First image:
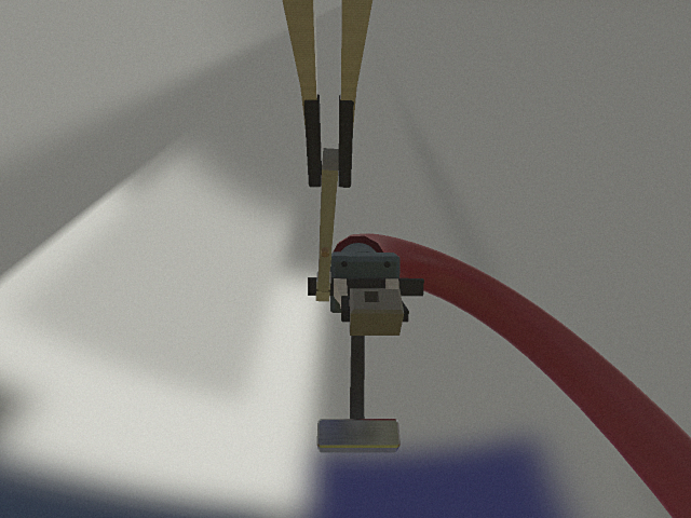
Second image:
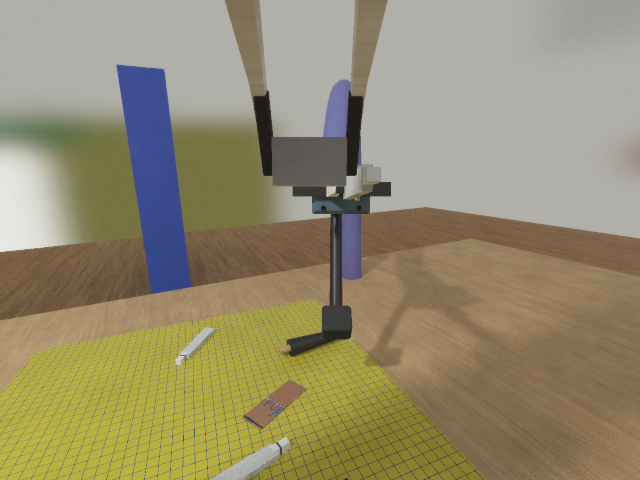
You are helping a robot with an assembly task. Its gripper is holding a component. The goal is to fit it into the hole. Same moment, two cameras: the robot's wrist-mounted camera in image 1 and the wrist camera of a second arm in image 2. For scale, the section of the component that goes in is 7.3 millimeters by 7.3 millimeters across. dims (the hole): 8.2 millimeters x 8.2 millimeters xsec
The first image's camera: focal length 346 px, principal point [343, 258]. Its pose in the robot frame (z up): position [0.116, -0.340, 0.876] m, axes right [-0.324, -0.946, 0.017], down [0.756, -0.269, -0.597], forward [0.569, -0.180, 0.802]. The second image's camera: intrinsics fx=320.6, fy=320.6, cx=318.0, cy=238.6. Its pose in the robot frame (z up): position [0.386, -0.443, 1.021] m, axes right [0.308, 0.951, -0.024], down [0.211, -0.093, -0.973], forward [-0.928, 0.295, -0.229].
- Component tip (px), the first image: [322, 296]
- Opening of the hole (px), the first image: [371, 296]
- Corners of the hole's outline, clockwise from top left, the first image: [364, 291], [378, 291], [379, 302], [364, 302]
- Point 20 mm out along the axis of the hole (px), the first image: [374, 271]
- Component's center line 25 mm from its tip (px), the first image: [324, 265]
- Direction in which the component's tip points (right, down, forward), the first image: [-0.08, 0.70, 0.71]
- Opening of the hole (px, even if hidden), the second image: [316, 162]
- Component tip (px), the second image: [373, 174]
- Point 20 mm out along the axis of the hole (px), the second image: [316, 166]
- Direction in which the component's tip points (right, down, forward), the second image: [0.06, 0.07, -1.00]
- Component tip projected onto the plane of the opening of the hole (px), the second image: [375, 173]
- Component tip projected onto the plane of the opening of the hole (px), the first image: [323, 303]

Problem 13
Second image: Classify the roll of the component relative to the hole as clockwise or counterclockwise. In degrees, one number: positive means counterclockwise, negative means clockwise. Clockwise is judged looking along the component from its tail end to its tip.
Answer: 0.0

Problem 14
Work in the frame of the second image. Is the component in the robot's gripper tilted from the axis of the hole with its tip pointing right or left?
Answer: Right

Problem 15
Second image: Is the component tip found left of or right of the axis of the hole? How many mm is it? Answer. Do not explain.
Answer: 27.6 mm right

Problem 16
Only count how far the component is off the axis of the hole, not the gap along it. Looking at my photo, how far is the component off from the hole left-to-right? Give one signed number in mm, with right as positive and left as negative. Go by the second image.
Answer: +27.6 mm

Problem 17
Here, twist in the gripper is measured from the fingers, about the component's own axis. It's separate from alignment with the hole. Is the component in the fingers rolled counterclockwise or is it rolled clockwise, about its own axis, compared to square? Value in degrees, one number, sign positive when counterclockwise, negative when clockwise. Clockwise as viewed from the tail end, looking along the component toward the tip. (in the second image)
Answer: -0.1

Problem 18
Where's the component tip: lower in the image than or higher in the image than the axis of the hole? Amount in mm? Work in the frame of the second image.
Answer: 5.1 mm lower

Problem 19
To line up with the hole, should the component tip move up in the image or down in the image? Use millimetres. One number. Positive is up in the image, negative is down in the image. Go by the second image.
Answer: +5.1

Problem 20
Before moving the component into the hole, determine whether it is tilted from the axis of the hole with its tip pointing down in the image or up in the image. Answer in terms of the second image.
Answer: Up

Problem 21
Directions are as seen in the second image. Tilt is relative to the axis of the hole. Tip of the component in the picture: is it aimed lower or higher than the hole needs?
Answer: higher

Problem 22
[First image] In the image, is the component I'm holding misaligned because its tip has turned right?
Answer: No

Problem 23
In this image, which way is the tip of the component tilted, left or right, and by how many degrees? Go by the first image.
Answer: Left, 3.7 degrees

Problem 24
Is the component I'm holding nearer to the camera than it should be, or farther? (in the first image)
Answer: It's nearer than it should be.

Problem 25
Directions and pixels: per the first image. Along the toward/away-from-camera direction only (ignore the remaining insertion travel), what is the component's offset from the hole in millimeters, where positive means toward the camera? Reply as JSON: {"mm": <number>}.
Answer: {"mm": 6.2}
